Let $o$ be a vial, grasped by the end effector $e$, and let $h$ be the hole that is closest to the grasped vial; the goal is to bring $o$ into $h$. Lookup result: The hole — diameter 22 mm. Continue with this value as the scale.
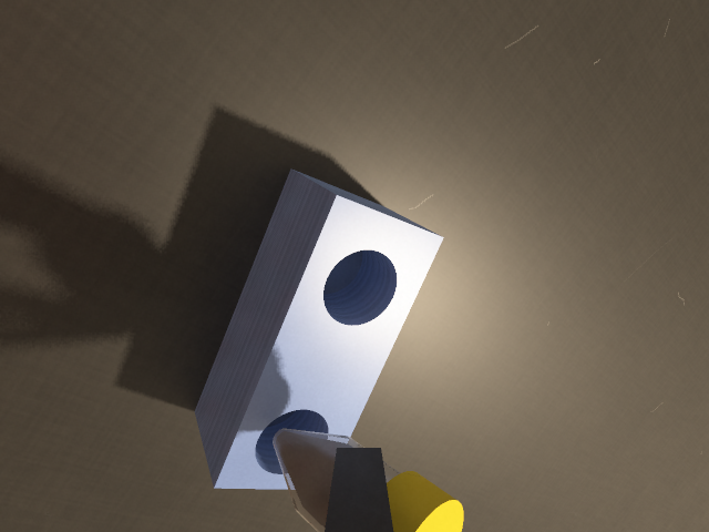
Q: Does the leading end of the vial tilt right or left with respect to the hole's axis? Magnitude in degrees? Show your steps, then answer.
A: Leading end at (280, 437)
10 mm back along its center line: (304, 456)
If it were straight, that would be at (292, 463)
The difference has a component of 13.3 px right
At about 4.12 px/mm, that's 13.3 / 4.12 = 3.2 mm
Its tail end leans asin(3.2 / 10) = 19° that way, so its leading end points left
=> 19° left
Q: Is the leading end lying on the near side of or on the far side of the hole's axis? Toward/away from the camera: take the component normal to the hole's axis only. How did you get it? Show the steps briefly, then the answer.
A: Leading end at (280, 437), hole at (293, 442)
Gap along the axis ≈ 4.7 mm
Pushed straight in, it lands at (275, 426)
Its miss has a component of 22.5 px to the near side
Scale that way ≈ 2.66 px/mm
Offset = 22.5 / 2.66 = 8.5 mm
=> near side
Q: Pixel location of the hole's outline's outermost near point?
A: (280, 415)
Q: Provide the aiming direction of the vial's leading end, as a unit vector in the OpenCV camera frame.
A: [-0.70, -0.26, 0.66]
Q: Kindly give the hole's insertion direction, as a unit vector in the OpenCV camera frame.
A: [-0.43, -0.35, 0.83]
